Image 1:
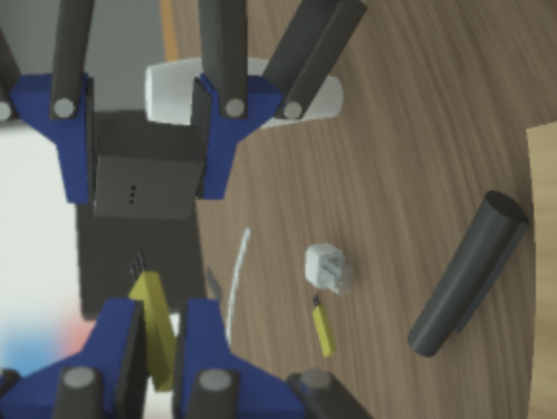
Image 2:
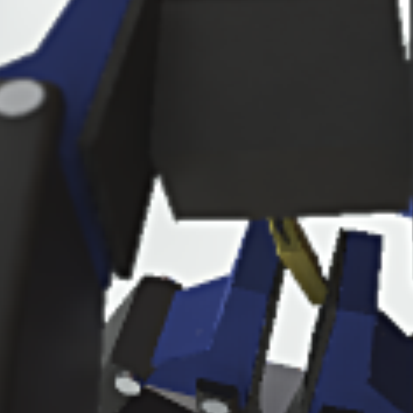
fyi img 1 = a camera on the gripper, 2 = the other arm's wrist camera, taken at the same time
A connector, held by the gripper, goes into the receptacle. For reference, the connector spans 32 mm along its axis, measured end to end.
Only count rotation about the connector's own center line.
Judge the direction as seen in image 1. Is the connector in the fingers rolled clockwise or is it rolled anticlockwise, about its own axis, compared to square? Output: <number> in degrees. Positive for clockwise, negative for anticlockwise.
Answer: 28
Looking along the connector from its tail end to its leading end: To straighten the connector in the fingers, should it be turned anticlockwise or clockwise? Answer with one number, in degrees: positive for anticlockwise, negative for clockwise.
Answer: 28
